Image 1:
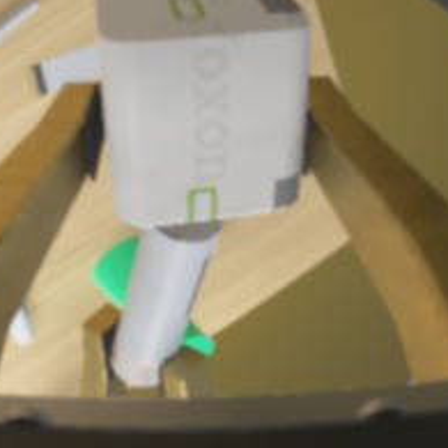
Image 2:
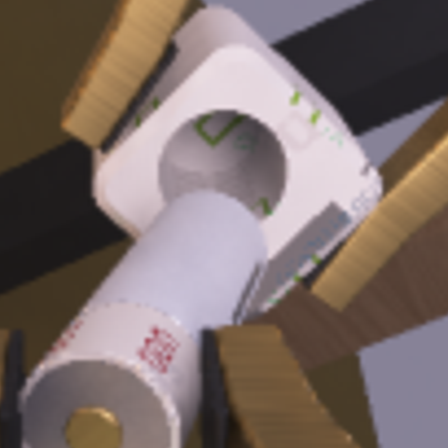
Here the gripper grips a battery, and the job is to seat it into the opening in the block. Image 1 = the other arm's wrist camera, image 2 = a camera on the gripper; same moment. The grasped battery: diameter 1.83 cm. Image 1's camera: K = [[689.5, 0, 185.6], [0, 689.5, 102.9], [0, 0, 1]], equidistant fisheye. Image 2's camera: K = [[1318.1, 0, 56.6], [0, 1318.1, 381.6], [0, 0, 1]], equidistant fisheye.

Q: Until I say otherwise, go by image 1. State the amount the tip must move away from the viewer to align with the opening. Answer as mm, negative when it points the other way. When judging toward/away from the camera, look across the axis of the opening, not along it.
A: -7.8

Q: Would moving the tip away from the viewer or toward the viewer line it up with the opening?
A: Toward

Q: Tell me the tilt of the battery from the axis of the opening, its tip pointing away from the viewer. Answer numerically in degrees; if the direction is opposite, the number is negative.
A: -7.2

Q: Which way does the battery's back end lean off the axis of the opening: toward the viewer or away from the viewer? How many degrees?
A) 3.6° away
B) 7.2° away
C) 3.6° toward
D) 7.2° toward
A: B

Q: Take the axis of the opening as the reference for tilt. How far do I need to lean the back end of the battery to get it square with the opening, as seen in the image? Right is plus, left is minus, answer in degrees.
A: 13.2°

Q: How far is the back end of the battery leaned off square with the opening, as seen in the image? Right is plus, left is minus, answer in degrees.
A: -13.2°
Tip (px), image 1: (186,214)
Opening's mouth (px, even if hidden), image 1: (179,177)
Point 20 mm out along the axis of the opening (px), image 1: (181,248)
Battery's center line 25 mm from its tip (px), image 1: (166,280)
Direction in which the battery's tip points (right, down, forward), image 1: [0.21, -0.80, -0.56]
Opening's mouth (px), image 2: (223,173)
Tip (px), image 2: (207,248)
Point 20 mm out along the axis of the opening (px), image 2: (234,212)
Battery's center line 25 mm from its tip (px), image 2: (173,304)
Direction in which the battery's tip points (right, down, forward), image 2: [0.29, -0.39, 0.87]
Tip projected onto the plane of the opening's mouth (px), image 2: (200,214)
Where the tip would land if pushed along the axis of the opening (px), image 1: (184,157)

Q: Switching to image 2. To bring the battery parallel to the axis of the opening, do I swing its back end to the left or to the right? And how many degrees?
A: 13.8° right

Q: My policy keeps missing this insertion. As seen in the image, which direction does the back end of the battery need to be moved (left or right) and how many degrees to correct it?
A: Right, 13.8 degrees

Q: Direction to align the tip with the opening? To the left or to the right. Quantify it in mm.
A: 5.3 mm right

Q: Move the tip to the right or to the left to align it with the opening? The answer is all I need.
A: Right

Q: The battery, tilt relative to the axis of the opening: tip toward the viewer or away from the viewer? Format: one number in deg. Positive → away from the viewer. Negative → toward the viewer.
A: 6.0

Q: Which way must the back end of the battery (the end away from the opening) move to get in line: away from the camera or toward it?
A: Away from the camera
